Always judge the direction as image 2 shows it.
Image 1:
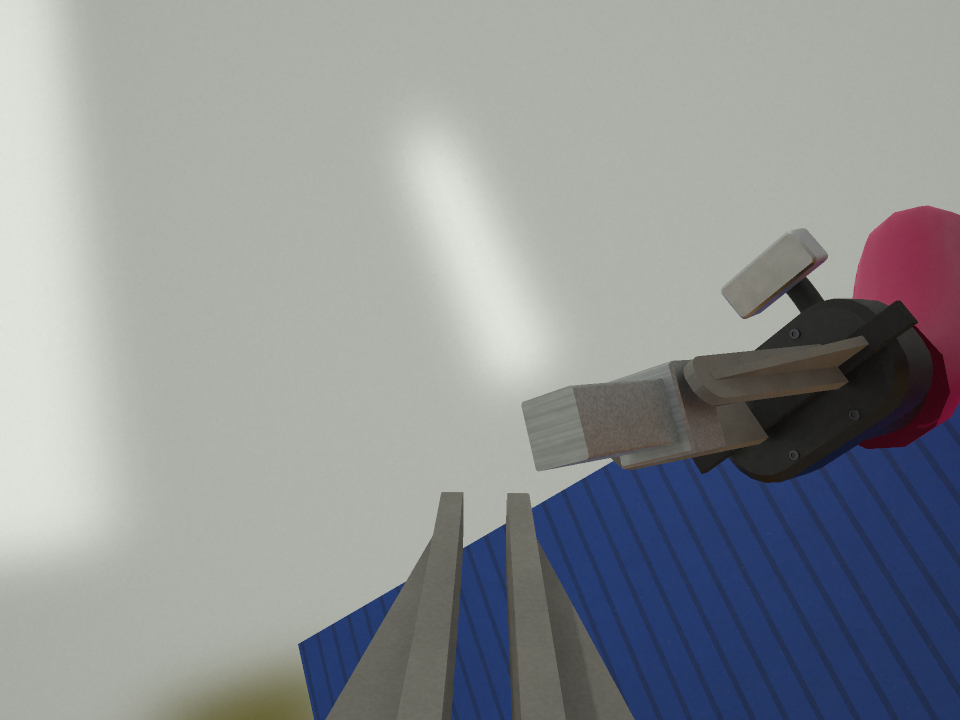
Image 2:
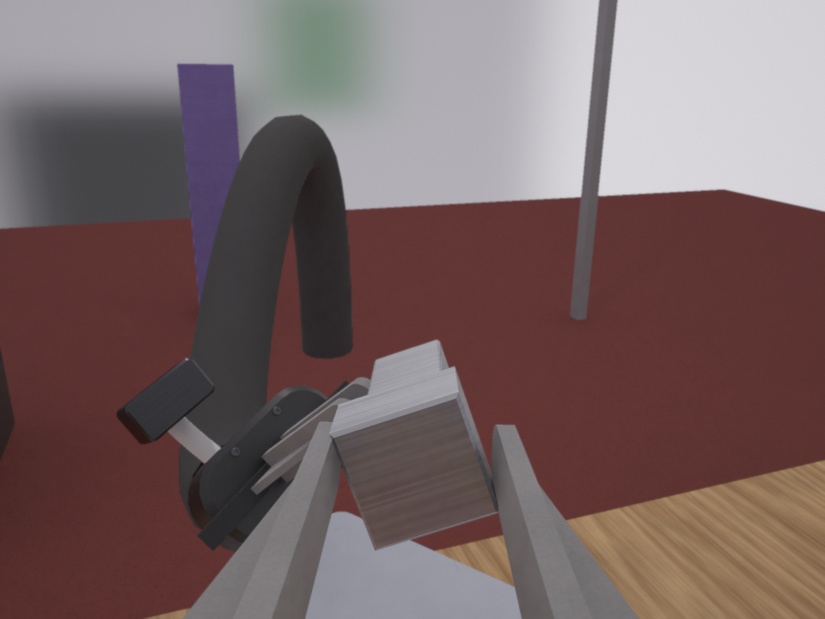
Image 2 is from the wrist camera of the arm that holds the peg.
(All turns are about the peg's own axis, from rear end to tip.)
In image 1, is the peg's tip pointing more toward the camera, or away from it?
toward
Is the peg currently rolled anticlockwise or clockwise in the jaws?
anticlockwise
